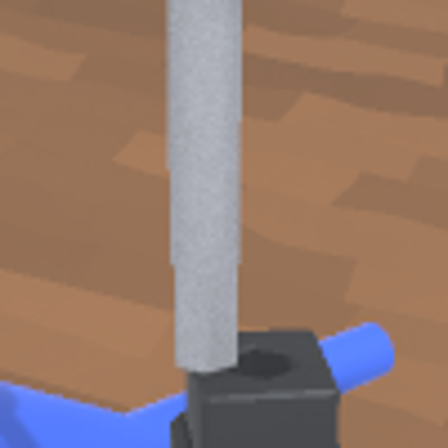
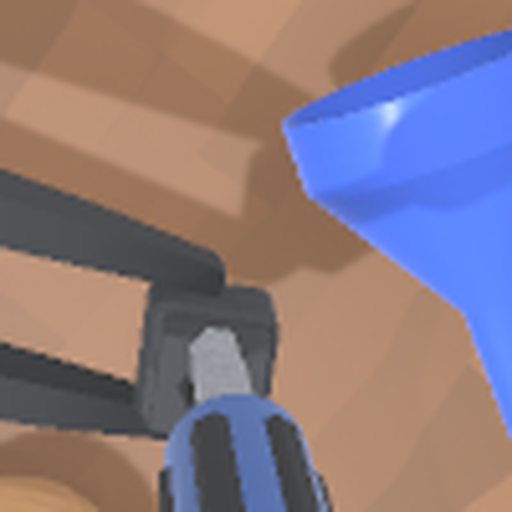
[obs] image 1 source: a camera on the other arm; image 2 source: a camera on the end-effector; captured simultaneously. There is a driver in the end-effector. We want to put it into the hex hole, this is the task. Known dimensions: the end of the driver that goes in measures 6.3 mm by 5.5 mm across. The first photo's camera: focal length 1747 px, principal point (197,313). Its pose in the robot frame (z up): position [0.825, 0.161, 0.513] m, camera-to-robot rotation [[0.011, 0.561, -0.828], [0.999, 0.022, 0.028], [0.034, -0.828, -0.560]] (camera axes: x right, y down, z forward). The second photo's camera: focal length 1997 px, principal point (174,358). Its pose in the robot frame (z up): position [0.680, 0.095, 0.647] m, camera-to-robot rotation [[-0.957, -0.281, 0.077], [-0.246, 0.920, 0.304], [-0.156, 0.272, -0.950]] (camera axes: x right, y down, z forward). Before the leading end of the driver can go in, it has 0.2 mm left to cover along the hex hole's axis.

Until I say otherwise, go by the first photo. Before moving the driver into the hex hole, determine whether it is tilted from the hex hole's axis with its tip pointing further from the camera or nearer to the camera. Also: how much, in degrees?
nearer, 1°
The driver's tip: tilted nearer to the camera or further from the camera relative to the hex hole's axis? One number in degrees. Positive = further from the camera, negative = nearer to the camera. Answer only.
-1
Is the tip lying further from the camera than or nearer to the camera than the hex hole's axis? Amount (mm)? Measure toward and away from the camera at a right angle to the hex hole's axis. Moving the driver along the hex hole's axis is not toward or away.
nearer, 0.7 mm
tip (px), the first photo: (205,361)
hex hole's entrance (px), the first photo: (260,361)
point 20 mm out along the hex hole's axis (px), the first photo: (263,157)
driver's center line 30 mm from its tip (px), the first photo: (204,44)
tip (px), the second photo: (215,350)
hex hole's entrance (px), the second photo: (208,390)
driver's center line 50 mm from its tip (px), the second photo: (242,497)
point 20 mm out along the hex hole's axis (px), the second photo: (213,443)
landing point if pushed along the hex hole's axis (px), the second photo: (215,350)
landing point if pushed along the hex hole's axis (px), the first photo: (205,364)
